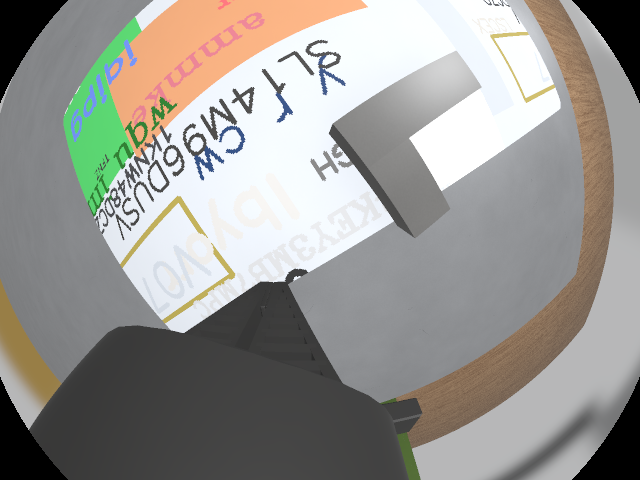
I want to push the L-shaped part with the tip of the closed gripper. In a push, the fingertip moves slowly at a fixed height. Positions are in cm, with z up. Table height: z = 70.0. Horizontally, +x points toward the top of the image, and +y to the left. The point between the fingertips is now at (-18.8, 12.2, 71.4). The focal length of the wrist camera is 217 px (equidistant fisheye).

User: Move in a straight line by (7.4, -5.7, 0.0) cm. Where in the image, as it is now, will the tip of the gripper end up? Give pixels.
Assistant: (395, 137)

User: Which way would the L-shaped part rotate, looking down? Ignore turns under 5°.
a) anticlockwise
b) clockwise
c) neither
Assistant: c

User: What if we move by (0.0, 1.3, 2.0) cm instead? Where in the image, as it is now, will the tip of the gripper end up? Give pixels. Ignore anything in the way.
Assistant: (238, 312)

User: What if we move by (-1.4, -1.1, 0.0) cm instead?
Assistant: (297, 313)

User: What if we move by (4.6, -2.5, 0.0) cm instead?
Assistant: (323, 198)

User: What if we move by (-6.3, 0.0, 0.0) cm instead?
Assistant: (285, 368)

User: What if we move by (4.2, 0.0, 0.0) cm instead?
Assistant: (266, 206)

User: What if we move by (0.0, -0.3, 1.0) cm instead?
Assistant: (276, 301)
